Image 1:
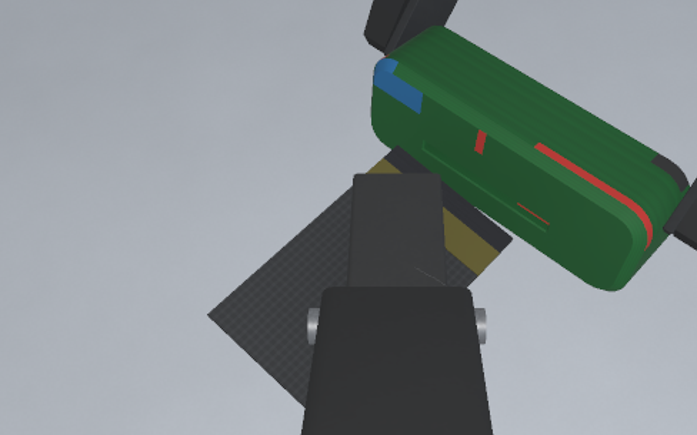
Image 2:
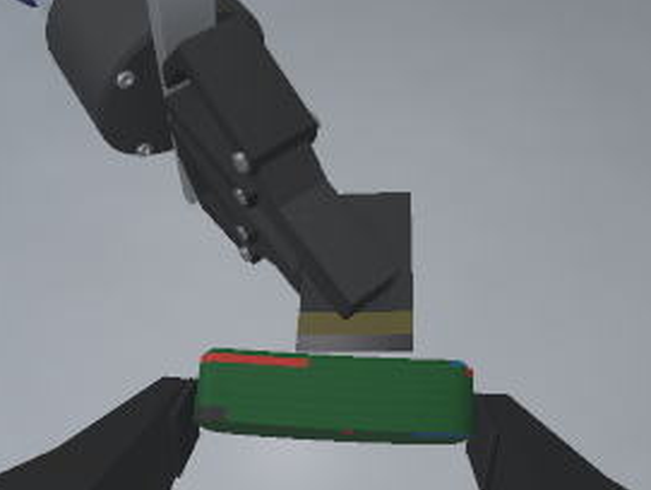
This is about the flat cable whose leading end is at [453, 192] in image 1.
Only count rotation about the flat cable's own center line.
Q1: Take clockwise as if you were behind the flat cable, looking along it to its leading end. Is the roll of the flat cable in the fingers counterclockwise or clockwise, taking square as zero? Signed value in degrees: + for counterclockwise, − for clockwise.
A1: -14

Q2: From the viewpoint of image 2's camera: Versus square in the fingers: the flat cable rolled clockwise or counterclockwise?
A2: counterclockwise

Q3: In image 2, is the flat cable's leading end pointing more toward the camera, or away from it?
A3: toward
